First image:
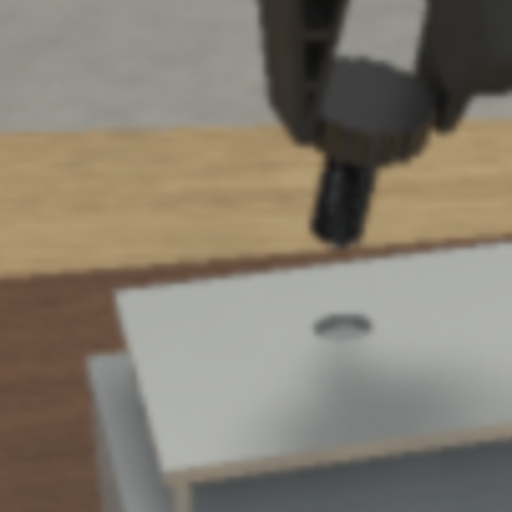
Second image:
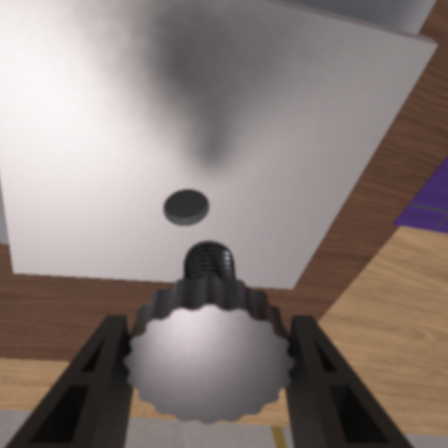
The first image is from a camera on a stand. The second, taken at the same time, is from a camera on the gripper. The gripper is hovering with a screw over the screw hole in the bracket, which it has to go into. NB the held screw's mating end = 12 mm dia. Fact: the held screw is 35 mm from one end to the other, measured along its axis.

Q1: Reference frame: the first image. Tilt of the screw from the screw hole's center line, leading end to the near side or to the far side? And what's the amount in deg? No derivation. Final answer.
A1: Far side, 10°
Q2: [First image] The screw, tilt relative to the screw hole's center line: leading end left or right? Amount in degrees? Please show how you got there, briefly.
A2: Leading end at [335, 232]
30 mm back along its center line: [362, 114]
If it were straight, that would be at [328, 100]
The difference has a component of 33.2 px right
At about 4.92 px/mm, that's 33.2 / 4.92 = 6.7 mm
Its back end leans asin(6.7 / 30) = 13° that way, so its leading end points left
Final answer: Left, 13°
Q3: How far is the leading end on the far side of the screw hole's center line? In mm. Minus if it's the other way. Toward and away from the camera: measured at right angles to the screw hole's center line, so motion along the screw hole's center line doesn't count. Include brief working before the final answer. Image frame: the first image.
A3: The first image: leading end at [335, 232], screw hole at [343, 327]
The second image: leading end at [209, 261], screw hole at [186, 208]
Let g be the gap along the axis, d the offset away from the first image's camera, and s the offset to the right in the first image
s ≈ -0.5 mm
In the first image it looks 19.9 mm out along the axis: 0.89 g + 0.46 d = 19.9
In the second image it looks 3.1 mm across the axis (right is positive): -0.48 d - 0.88 s = 3.1
Solving: g = 25.2 mm, d = -5.5 mm
Final answer: -5.5
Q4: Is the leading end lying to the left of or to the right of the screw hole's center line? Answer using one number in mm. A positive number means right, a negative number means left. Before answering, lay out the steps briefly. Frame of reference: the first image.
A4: Leading end at [335, 232], screw hole at [343, 327]
Gap along the axis ≈ 25.3 mm
Pushed straight in, it lands at [341, 339]
Its miss has a component of 2.2 px left
Scale that way ≈ 4.71 px/mm
Offset = 2.2 / 4.71 = 0.5 mm
Final answer: -0.5
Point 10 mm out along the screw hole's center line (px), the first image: [340, 285]
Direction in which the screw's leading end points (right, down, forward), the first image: [-0.25, 0.80, 0.55]
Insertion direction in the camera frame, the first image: [0.00, 0.90, 0.44]
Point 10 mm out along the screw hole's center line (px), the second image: [190, 233]
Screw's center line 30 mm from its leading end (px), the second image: [209, 351]
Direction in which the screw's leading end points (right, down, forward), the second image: [0.00, -0.63, 0.77]
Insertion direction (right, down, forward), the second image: [-0.14, -0.80, 0.58]
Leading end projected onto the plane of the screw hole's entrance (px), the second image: [195, 192]
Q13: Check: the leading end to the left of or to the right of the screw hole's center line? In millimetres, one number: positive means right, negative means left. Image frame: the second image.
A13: 3.2
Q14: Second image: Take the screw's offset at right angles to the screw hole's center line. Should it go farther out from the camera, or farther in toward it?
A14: Farther out from the camera, 4.7 mm.
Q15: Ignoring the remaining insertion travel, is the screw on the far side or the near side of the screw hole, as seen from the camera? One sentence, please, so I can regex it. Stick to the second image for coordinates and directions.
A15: It is on the near side.
